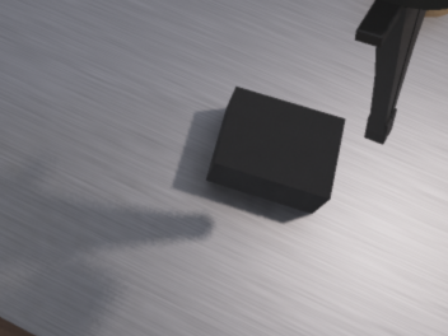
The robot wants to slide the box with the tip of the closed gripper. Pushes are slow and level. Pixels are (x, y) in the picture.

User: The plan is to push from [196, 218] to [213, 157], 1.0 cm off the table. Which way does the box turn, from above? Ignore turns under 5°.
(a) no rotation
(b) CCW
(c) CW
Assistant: c

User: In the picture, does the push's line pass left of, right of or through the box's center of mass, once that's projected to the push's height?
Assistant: Left of it

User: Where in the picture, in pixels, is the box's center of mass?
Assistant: [274, 150]

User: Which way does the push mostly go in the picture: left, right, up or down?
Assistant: up
